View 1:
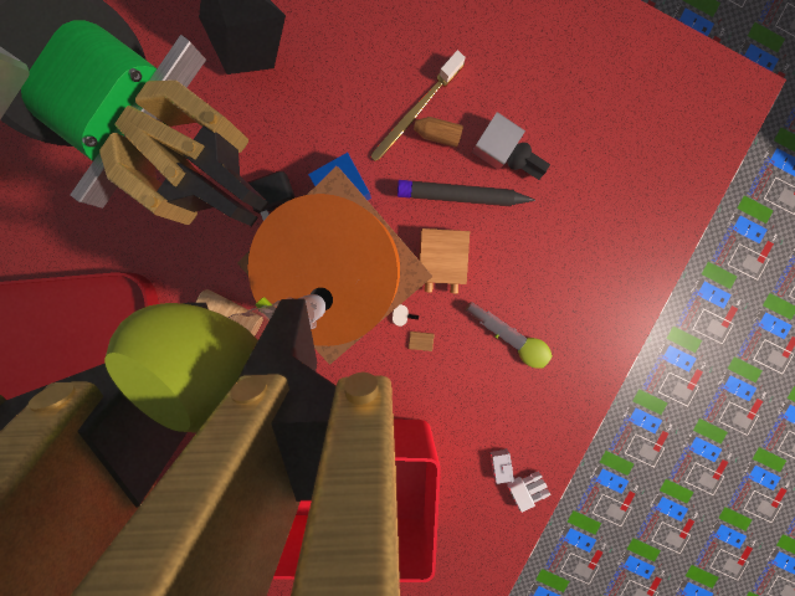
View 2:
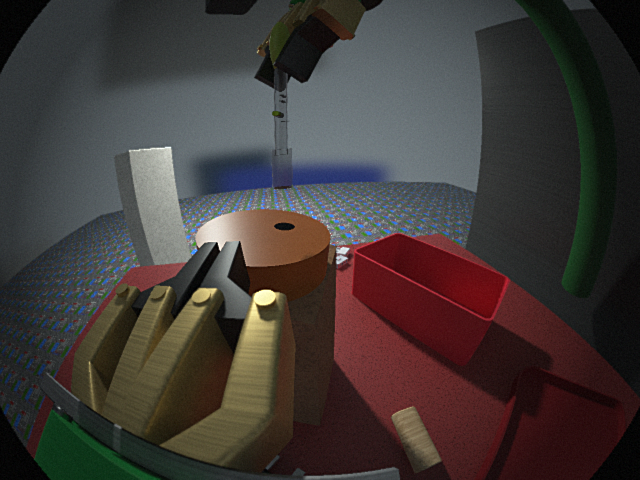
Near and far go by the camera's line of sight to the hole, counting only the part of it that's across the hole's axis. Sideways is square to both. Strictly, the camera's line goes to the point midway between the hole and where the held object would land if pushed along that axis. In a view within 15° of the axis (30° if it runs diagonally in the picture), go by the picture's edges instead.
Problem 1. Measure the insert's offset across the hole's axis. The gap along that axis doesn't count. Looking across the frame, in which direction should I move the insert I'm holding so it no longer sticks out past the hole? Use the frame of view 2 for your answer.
To the right.
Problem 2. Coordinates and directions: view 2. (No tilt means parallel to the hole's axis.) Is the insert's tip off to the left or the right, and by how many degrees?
The right, 5°
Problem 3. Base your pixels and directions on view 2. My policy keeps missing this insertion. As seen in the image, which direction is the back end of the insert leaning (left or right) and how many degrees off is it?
Left, 5 degrees
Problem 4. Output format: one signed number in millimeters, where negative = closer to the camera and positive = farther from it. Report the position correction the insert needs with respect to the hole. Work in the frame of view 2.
-2.6
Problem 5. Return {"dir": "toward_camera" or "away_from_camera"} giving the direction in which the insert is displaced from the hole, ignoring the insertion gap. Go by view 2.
{"dir": "away_from_camera"}
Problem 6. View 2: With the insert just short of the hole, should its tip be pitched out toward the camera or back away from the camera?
Back away from the camera
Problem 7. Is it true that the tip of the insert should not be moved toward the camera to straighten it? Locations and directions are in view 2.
Yes
